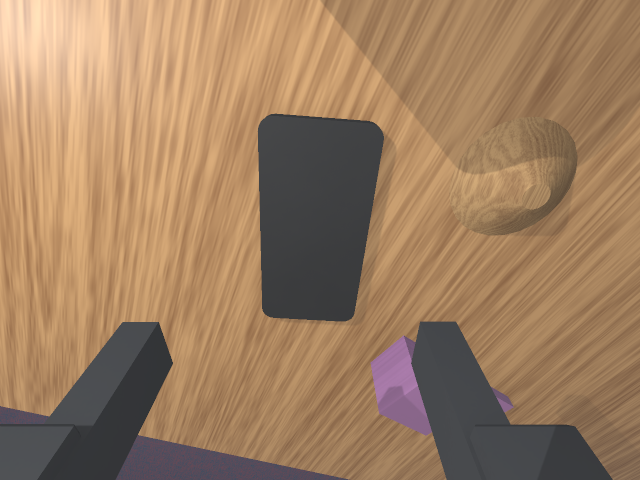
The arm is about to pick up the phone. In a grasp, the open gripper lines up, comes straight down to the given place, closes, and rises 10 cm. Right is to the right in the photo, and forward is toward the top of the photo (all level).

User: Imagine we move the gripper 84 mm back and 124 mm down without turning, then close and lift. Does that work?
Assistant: Yes.
